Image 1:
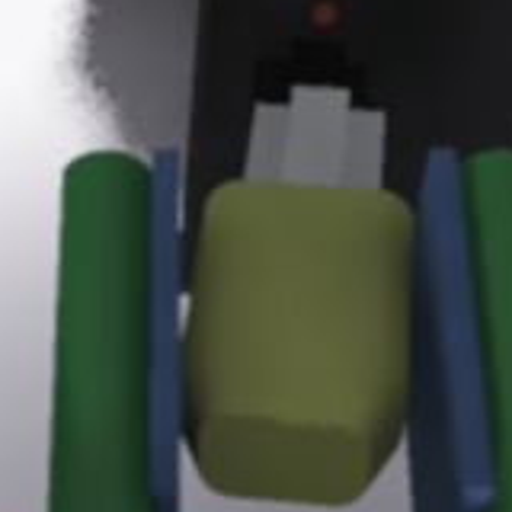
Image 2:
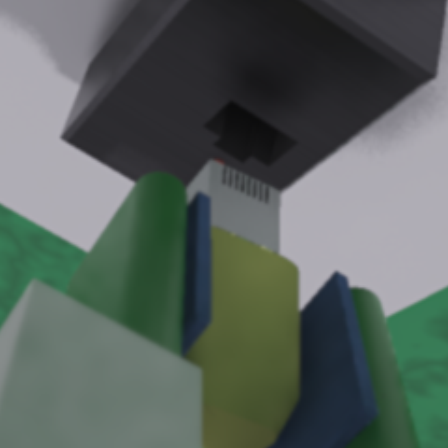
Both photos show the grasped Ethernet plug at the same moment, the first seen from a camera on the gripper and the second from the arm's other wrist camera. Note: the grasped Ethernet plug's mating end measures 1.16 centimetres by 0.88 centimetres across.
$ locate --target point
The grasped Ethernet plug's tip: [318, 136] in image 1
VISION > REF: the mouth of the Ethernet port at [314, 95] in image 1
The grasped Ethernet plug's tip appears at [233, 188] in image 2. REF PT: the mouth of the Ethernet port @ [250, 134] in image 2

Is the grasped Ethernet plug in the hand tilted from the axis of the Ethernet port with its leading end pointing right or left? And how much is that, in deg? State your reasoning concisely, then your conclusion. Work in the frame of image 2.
Leading end at [233, 188]
30 mm back along its center line: [223, 355]
If it were straight, that would be at [187, 361]
The difference has a component of 32.9 px right
At about 7.92 px/mm, that's 32.9 / 7.92 = 4.2 mm
Its rear end leans asin(4.2 / 30) = 8° that way, so its leading end points left
Answer: 8° left
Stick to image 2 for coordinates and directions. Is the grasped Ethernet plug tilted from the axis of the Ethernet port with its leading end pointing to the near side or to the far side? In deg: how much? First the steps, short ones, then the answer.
Leading end at [233, 188]
30 mm back along its center line: [223, 355]
If it were straight, that would be at [187, 361]
The difference has a component of 12.5 px to the near side
At about 3.97 px/mm, that's 12.5 / 3.97 = 3.1 mm
Its rear end leans asin(3.1 / 30) = 6° that way, so its leading end points to the far side
Answer: 6° to the far side
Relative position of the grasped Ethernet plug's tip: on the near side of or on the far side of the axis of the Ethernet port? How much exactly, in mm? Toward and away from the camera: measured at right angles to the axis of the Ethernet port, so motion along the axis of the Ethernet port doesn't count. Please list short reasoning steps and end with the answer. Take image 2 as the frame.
Image 2: leading end at [233, 188], Ethernet port at [250, 134]
Image 1: leading end at [318, 136], Ethernet port at [314, 95]
Let g be the gap along the axis, d the offset away from image 2's camera, and s the offset to the right in image 2
s ≈ -0.3 mm
In image 2 it looks 7.9 mm out along the axis: 0.73 g + 0.69 d = 7.9
In image 1 it looks 3.7 mm out along the axis: 0.43 g - 0.87 d + 0.25 s = 3.7
Solving: g = 10.2 mm, d = 0.7 mm
Answer: 0.7 mm to the far side
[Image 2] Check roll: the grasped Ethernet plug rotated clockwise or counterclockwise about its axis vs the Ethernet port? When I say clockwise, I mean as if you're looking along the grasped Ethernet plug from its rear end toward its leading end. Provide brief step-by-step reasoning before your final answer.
Across its leading end, its midline runs from [198, 172] to [267, 203]
Matched to the Ethernet port, that would run from [200, 170] to [266, 205]
So it's rolled about 4° counterclockwise
Answer: Counterclockwise
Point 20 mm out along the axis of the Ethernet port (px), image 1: [321, 194]
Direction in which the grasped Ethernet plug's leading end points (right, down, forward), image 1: [0.13, -0.65, 0.75]
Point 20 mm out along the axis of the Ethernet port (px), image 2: [222, 238]
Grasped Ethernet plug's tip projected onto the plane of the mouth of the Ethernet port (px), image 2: [247, 137]
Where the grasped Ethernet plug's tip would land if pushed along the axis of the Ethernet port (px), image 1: [315, 88]
